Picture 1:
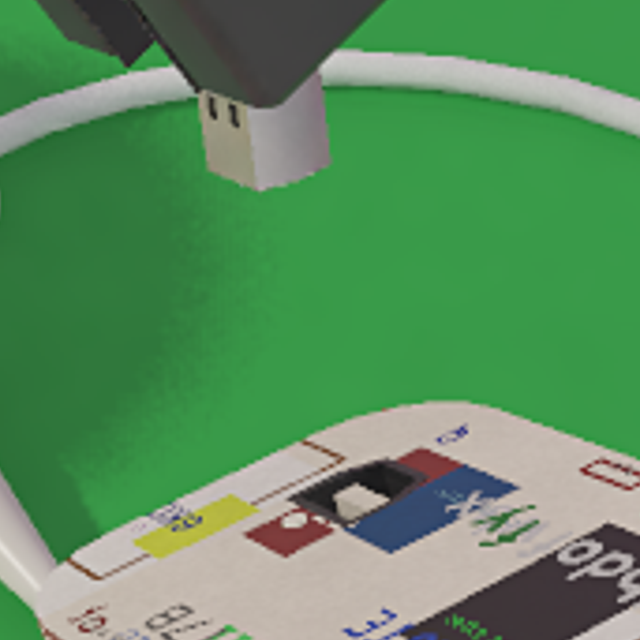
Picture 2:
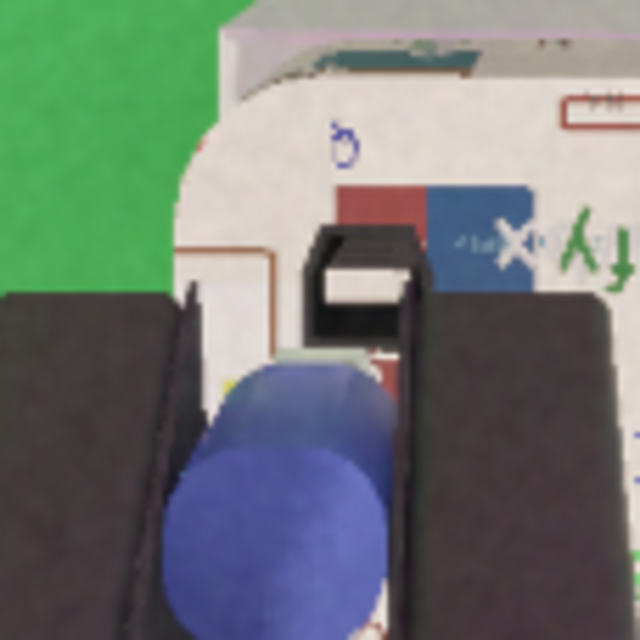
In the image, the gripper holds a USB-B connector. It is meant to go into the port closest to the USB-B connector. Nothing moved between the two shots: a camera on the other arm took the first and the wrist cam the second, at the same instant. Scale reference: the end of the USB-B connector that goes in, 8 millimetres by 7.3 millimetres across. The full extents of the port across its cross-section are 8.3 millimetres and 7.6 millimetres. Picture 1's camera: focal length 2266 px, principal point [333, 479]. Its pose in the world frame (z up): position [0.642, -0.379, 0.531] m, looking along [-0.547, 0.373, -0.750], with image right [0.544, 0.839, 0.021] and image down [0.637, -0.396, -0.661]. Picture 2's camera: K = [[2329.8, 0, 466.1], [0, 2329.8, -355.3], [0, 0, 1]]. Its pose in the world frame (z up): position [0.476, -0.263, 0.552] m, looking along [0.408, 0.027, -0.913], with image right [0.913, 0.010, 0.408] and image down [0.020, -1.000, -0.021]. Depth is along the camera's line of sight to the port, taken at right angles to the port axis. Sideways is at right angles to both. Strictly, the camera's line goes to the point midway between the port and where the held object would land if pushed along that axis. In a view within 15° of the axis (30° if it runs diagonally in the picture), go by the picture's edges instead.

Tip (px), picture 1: [273, 171]
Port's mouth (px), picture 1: [361, 489]
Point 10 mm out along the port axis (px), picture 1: [331, 381]
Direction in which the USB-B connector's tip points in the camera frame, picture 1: [0.11, 0.90, 0.42]
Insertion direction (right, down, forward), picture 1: [0.25, 0.89, 0.39]
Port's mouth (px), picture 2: [367, 287]
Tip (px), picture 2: [321, 408]
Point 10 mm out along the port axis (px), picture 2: [348, 323]
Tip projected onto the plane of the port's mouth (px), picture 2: [379, 292]
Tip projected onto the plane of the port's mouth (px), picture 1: [364, 493]

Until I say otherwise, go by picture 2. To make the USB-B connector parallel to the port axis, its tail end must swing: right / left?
Left

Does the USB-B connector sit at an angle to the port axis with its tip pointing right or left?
Left

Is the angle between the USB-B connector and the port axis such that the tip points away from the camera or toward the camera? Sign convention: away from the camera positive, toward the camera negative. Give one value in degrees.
8.3

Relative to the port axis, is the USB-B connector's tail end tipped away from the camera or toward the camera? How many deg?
Toward, 8.3°

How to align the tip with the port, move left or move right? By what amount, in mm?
Left, 1.0 mm

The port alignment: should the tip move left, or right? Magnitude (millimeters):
Left, 1.0 mm

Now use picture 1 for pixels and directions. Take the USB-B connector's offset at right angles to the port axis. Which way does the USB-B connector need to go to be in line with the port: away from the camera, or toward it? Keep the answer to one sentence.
It needs to go away from the camera.

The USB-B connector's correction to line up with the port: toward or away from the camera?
Away
